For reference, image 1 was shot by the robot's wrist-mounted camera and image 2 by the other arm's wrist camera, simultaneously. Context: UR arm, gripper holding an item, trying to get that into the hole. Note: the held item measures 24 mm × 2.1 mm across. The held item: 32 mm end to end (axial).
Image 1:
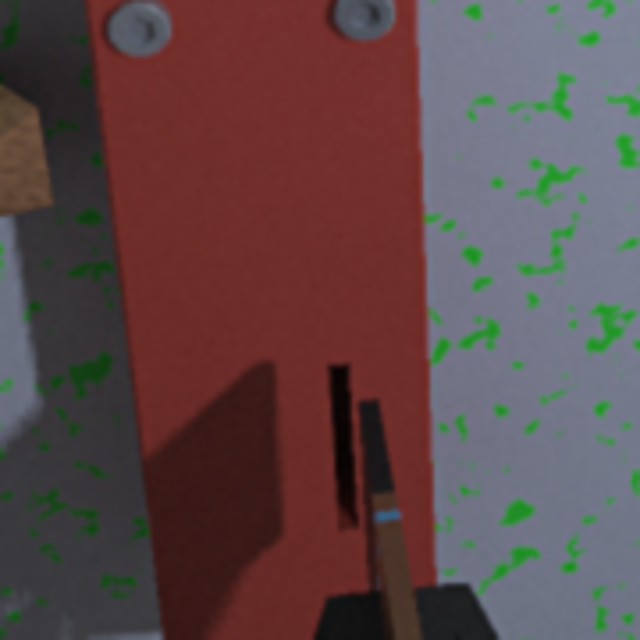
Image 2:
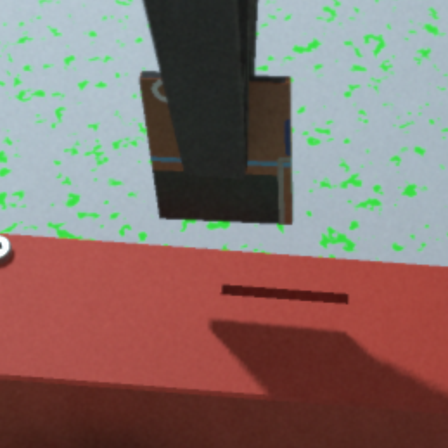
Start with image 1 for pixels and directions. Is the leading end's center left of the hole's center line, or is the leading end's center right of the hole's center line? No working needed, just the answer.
Right

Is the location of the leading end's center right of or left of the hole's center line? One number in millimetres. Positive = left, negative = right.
-2.8
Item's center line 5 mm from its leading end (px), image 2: [224, 198]

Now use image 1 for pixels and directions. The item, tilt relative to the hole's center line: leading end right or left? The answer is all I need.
Left
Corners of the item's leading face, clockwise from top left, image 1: [357, 399], [378, 397], [388, 588], [368, 591]
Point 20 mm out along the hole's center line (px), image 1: [352, 601]

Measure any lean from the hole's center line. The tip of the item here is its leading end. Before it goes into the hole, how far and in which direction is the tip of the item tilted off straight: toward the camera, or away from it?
2° away from the camera
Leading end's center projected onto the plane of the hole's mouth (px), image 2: [228, 278]
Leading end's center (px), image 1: [373, 496]
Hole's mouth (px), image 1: [343, 449]
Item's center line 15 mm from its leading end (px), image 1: [393, 623]
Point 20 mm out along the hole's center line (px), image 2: [286, 226]
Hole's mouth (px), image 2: [284, 294]
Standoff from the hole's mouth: 17.7 mm
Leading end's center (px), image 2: [226, 218]
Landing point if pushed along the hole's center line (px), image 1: [363, 369]

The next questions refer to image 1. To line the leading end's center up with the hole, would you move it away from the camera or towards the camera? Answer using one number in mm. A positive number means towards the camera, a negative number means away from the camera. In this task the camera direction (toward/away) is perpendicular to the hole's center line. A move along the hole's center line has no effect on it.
-11.1

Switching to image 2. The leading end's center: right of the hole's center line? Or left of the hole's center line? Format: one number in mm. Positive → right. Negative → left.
-10.8

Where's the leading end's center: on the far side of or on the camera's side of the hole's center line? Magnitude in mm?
Far side, 3.8 mm
